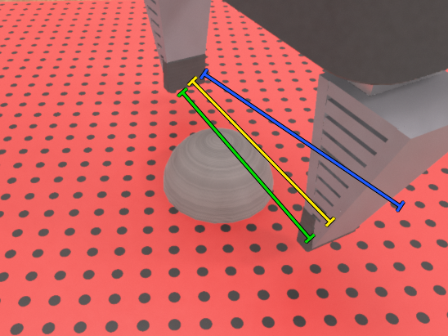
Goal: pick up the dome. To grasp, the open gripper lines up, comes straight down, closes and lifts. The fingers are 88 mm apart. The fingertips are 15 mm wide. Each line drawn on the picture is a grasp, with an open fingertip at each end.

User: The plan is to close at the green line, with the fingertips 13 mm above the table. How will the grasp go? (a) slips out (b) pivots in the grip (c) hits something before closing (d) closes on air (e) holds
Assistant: a
